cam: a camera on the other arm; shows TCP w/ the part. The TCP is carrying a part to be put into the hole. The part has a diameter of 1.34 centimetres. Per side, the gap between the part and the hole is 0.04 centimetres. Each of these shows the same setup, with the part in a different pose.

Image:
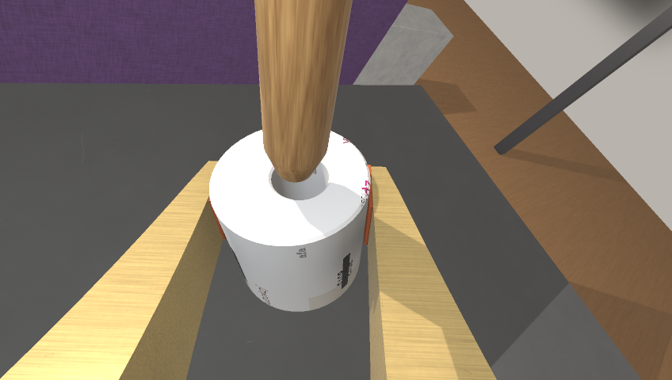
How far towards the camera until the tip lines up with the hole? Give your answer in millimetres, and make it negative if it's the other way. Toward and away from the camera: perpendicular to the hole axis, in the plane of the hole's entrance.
-2

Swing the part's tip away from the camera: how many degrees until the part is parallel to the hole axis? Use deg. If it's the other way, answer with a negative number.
-5

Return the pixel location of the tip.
(294, 167)

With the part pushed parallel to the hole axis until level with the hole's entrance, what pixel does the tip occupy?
(296, 182)

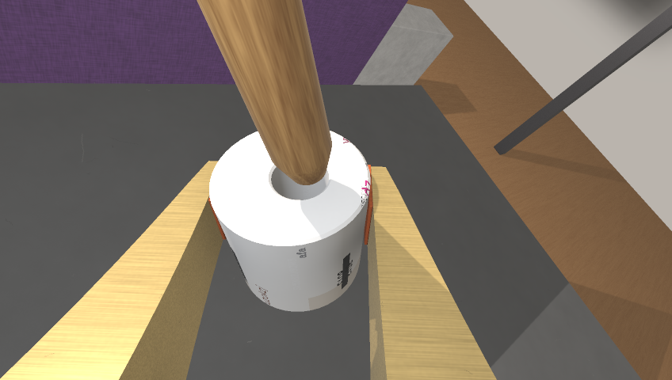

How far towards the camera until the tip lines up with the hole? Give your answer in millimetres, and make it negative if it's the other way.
-2

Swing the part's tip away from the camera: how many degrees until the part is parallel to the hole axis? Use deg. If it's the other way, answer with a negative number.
-5

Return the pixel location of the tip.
(308, 169)

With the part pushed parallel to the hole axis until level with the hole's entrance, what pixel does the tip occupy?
(309, 181)

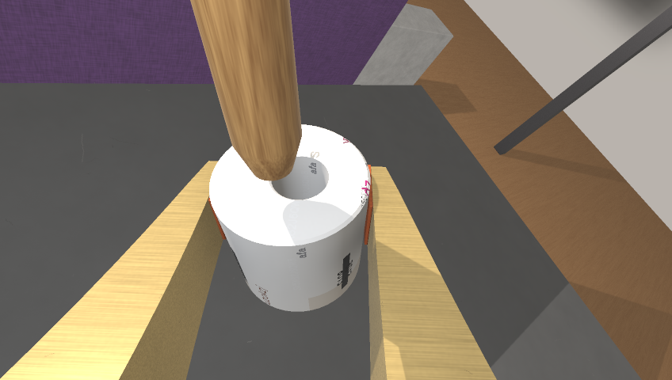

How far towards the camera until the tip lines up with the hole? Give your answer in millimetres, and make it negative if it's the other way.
-6

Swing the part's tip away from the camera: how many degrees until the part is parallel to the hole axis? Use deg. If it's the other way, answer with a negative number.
4

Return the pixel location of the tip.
(272, 166)

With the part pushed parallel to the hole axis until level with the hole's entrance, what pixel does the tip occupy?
(278, 197)

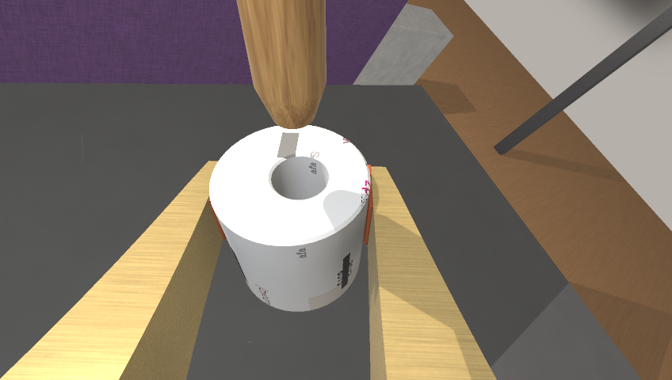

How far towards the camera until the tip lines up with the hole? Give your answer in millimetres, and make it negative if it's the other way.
0

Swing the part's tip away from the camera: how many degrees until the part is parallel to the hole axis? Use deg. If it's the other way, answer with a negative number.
0

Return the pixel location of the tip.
(293, 115)

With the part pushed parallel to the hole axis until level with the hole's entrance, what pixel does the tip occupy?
(300, 175)

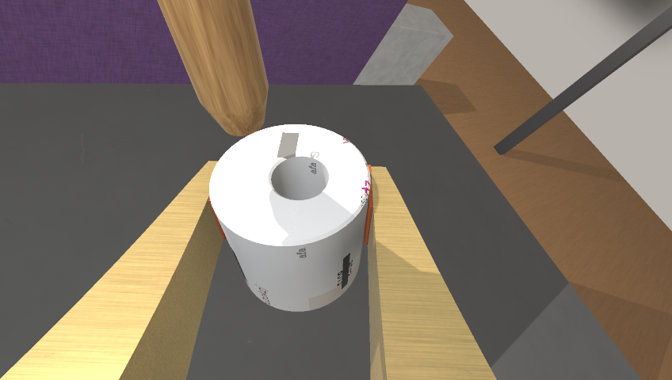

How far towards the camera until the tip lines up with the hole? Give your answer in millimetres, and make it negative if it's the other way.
3

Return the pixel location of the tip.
(243, 122)

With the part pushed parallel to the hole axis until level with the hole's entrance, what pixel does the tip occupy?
(256, 172)

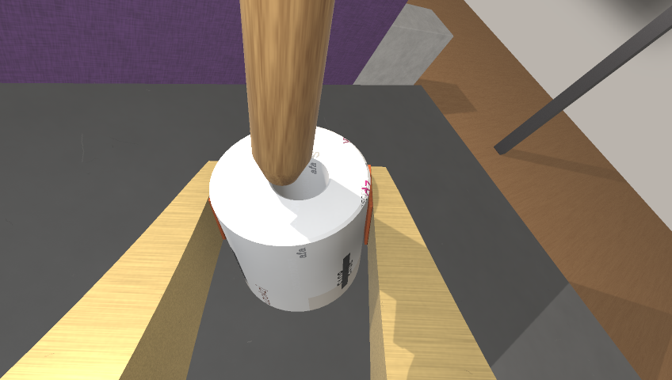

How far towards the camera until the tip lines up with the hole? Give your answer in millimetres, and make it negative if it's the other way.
1

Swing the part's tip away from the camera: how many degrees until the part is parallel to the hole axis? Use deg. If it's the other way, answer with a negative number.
-7

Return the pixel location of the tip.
(281, 171)

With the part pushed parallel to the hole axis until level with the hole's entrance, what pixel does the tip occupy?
(282, 173)

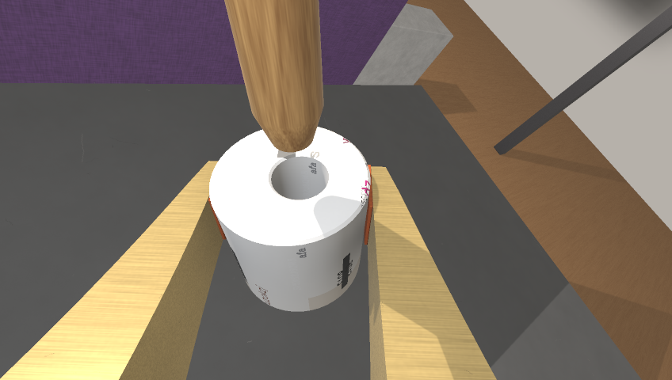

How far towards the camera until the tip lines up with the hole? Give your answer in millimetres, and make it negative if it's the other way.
-3

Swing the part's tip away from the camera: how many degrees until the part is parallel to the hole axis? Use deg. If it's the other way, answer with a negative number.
1

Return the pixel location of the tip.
(292, 137)

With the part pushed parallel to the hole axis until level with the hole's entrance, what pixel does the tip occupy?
(298, 185)

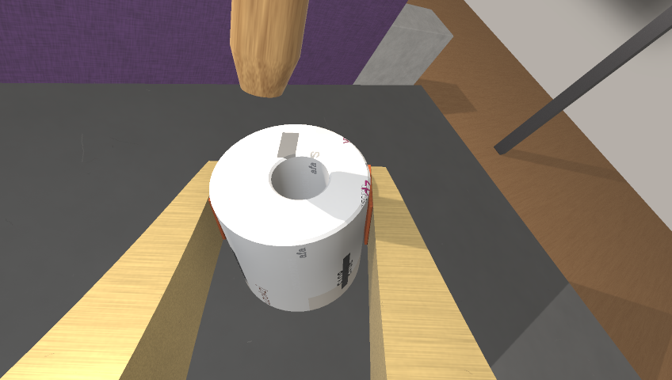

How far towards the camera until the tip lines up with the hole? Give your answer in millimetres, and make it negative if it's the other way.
7

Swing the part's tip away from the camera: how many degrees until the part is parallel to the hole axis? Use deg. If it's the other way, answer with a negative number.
13

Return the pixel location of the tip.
(261, 89)

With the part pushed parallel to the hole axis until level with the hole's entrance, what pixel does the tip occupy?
(274, 159)
